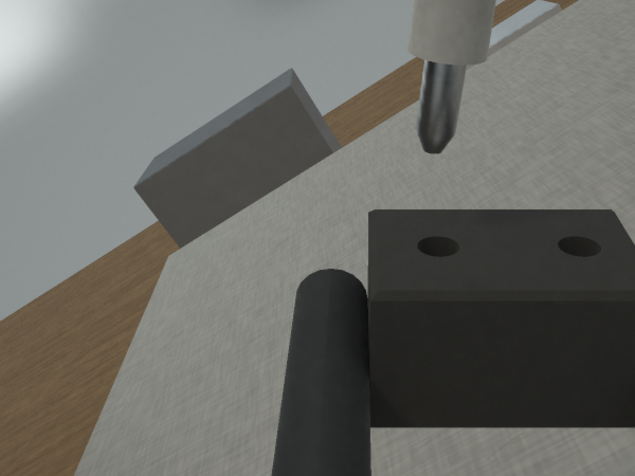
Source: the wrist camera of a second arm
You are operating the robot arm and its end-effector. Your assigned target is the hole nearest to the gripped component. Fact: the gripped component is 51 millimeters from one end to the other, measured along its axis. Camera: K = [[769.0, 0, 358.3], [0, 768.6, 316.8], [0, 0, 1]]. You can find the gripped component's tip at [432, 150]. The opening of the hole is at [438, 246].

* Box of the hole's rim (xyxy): [417, 236, 459, 256]
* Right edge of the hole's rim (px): [459, 247]
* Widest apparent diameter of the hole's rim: 42 px
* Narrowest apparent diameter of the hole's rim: 20 px
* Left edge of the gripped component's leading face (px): [423, 149]
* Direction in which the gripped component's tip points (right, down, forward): [-0.09, 0.83, 0.56]
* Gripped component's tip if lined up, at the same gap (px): [444, 151]
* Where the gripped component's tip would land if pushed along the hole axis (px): [427, 245]
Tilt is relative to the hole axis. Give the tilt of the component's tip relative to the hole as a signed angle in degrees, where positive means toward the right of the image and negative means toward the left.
-5°
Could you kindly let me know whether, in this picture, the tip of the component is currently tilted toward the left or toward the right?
The tip is tilted toward the left.
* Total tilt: 5°
